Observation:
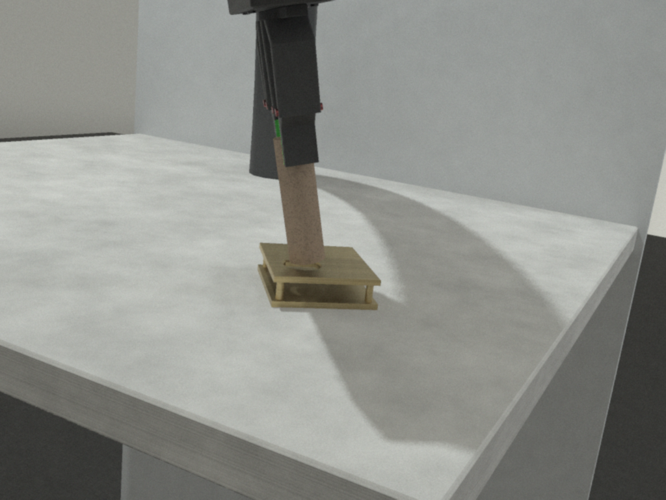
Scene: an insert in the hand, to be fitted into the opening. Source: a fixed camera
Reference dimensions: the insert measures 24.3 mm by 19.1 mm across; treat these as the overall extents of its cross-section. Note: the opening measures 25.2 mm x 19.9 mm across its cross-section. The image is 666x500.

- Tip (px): (307, 258)
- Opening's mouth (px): (302, 264)
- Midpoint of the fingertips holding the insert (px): (298, 160)
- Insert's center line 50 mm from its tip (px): (298, 187)
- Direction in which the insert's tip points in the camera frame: [0.11, 0.95, 0.30]
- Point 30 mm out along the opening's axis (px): (306, 221)
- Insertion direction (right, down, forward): [-0.11, 0.96, 0.26]
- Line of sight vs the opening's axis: 73.8 degrees
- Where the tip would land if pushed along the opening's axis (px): (306, 264)
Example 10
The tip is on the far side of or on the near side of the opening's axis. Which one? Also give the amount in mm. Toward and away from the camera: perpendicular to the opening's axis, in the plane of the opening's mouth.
Hard to tell from this view: somewhere between 4 mm to the near side and 6 mm to the far side. A closer look or another angle would help.
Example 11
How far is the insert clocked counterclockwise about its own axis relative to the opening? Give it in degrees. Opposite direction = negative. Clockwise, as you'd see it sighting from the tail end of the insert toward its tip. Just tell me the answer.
-0.2
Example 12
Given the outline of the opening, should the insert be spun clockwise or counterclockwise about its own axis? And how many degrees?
Counterclockwise, 0.2 degrees
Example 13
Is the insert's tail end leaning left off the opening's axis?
Yes
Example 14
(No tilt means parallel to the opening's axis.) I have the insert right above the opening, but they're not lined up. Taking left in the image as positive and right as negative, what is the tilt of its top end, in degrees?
12.3°
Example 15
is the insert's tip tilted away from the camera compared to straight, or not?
yes
